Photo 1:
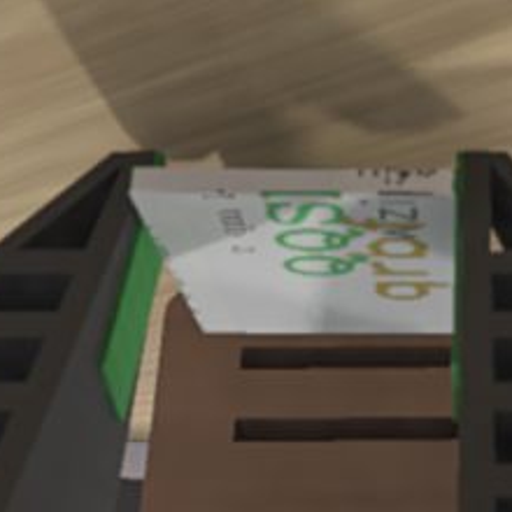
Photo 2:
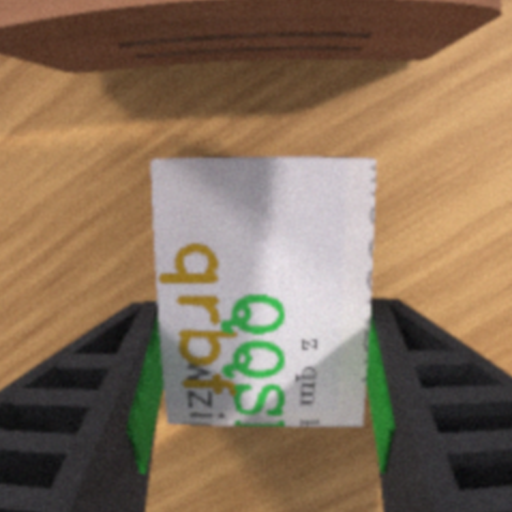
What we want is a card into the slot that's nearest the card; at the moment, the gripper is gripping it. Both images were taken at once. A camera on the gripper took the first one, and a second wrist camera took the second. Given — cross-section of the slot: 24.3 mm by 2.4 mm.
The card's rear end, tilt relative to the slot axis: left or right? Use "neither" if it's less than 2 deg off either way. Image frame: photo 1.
neither
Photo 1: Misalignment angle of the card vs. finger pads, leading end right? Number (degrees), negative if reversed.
-1
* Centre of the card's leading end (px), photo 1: (330, 322)
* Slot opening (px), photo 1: (356, 357)
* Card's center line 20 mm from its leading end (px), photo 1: (309, 242)
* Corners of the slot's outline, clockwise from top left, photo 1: (240, 347), (472, 344), (472, 367), (238, 370)
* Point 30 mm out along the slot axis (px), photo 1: (325, 254)
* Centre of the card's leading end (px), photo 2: (263, 156)
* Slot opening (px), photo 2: (246, 49)
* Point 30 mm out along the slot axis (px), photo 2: (253, 317)
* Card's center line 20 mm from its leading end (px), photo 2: (264, 332)
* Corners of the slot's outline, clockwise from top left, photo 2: (132, 55), (362, 46), (359, 50), (138, 58)
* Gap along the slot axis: 12 mm
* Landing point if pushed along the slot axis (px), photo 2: (260, 48)
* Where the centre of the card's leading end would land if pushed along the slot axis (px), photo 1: (341, 358)
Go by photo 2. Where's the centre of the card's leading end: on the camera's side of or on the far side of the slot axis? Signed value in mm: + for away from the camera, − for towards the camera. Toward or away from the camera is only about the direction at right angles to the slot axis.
0
